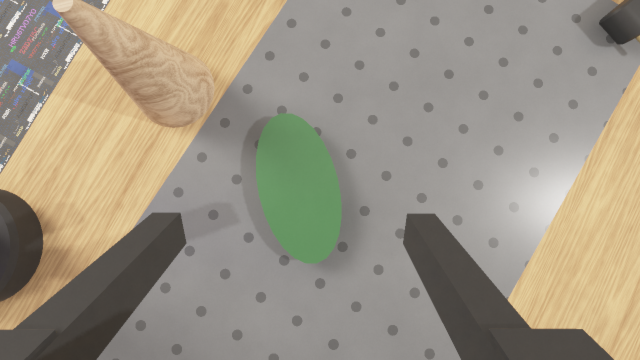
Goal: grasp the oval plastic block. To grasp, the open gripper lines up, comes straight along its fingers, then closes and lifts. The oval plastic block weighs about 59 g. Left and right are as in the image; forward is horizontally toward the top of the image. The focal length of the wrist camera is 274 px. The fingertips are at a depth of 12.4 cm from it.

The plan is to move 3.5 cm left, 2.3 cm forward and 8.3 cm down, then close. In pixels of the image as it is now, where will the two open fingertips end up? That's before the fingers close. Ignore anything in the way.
[191, 184] and [322, 185]

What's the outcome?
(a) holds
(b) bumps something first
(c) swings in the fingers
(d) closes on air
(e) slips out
b

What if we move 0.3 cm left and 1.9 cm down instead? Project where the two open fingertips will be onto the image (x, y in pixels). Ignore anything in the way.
[196, 223] and [386, 223]

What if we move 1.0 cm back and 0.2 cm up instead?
[182, 251] and [405, 251]

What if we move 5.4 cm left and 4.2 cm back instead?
[58, 324] and [284, 323]

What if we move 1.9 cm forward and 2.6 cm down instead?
[208, 187] and [388, 187]

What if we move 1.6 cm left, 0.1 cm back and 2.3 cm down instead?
[174, 224] and [359, 225]

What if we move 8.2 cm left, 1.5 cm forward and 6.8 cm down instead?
[114, 195] and [256, 196]
